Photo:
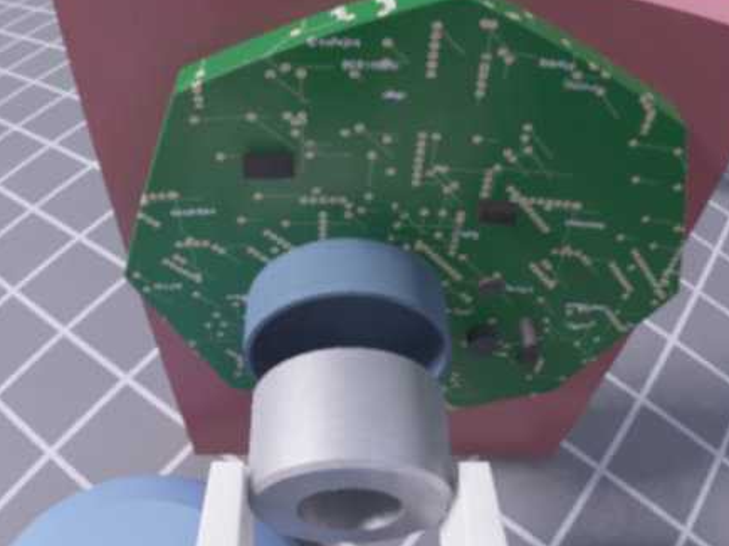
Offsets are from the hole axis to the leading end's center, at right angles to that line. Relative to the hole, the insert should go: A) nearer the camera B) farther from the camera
A
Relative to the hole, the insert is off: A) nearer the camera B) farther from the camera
B
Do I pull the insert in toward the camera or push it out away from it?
Pull it in toward the camera, 5.0 mm.
